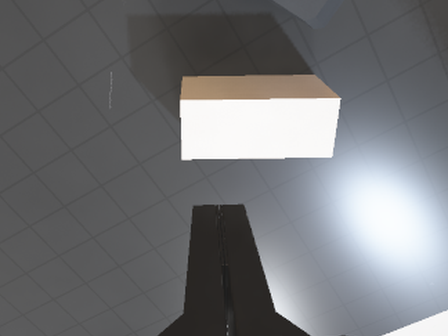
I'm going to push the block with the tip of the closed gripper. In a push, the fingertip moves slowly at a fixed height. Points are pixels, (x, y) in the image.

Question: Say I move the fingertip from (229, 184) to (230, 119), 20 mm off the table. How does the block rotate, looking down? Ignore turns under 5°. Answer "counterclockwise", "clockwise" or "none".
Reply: clockwise
